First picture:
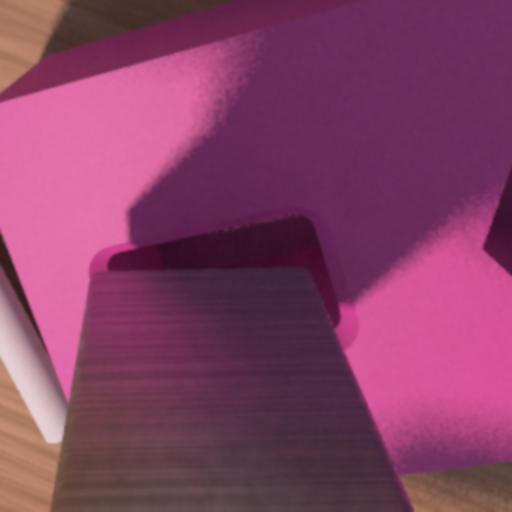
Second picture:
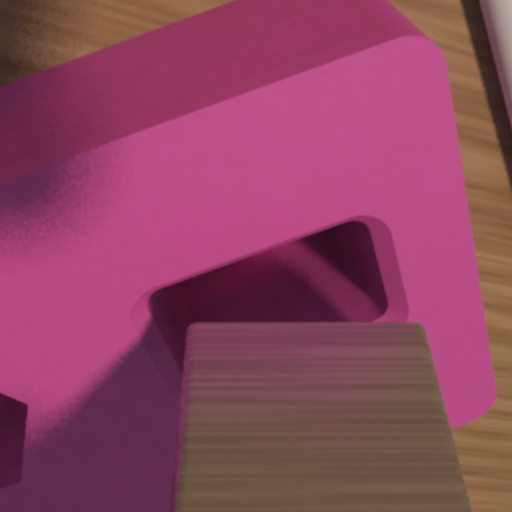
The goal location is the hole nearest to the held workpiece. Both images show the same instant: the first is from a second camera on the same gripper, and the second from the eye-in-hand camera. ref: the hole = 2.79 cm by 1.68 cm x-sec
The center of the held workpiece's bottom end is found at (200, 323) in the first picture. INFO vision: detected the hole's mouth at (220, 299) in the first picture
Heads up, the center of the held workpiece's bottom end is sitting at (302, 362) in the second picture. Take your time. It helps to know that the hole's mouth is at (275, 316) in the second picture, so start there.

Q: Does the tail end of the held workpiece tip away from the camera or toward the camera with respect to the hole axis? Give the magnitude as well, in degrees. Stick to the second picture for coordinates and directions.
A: away, 1 deg
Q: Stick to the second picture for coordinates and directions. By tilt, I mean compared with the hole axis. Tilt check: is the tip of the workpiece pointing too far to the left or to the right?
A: right
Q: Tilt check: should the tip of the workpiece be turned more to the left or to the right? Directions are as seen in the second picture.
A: left
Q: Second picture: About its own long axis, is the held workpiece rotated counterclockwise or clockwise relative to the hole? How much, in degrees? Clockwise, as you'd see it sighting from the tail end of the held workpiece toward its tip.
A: clockwise, 17 deg
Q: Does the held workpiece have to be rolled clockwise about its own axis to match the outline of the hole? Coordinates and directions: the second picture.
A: no
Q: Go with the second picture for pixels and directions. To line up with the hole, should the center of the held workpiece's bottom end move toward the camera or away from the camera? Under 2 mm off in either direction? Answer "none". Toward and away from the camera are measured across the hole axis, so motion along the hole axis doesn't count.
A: none
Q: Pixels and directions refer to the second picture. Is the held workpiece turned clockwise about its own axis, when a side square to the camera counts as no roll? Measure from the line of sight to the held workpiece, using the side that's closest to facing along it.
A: yes
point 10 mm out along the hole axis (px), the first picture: (212, 348)
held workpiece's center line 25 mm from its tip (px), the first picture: (218, 475)
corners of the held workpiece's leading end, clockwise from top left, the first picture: (97, 275), (302, 270), (301, 370), (101, 375)
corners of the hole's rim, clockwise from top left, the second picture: (141, 306), (371, 224), (396, 325), (190, 398)
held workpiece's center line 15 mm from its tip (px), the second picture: (311, 478)
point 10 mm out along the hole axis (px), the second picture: (294, 375)
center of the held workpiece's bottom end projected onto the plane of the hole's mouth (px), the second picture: (289, 321)
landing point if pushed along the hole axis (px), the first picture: (206, 291)
